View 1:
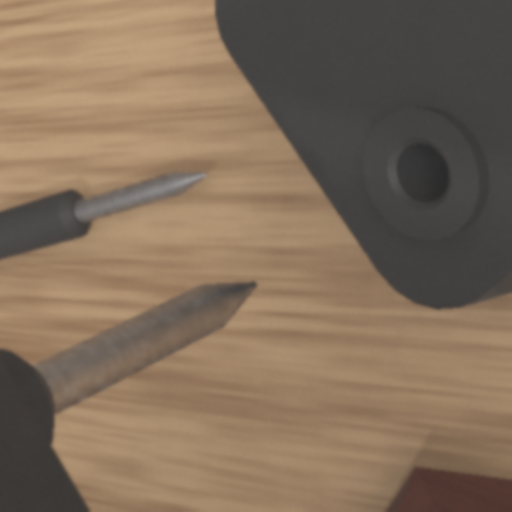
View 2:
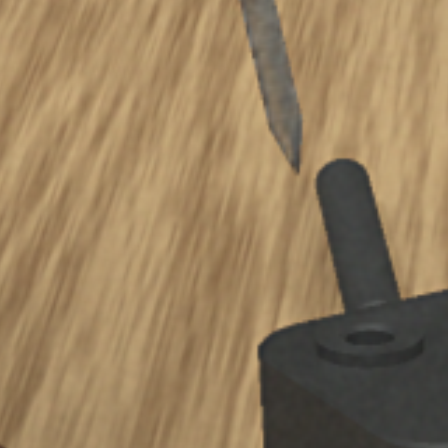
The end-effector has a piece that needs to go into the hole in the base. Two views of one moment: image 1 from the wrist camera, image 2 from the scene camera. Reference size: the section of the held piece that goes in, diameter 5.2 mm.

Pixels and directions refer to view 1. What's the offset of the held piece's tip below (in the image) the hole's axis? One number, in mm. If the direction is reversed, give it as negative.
8.8
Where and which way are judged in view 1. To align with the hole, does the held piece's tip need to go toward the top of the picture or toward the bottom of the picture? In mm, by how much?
Up, 8.8 mm
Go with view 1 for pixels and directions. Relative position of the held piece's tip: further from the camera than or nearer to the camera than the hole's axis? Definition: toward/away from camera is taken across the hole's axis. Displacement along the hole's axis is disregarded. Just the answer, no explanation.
Further
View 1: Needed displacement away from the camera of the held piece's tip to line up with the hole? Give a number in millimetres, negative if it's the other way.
-9.5
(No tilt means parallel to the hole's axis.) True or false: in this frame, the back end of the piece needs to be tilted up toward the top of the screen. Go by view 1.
True
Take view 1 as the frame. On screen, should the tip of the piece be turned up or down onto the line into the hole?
down
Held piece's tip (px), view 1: [254, 284]
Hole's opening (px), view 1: [418, 173]
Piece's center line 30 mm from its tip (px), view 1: [66, 378]
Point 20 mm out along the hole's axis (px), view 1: [313, 191]
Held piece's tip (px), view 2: [297, 172]
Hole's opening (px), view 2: [369, 334]
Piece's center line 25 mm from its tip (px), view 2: [261, 17]
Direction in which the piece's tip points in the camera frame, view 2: [0.24, 0.95, 0.21]
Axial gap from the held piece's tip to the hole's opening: 22.8 mm
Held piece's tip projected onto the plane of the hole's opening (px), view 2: [305, 314]
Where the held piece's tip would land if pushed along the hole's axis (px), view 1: [375, 256]
